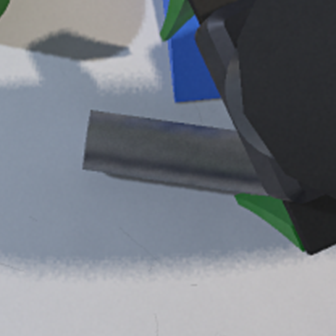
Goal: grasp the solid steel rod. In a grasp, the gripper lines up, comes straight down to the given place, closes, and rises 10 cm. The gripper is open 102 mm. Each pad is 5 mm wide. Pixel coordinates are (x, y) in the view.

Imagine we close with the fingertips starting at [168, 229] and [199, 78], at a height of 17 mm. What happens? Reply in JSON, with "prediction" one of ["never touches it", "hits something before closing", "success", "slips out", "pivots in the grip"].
{"prediction": "success"}
